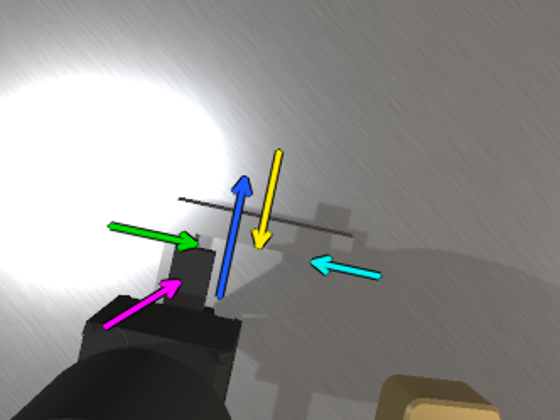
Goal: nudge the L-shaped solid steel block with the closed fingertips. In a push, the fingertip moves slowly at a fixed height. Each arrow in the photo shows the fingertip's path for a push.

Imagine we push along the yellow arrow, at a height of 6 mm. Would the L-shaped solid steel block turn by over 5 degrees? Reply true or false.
true
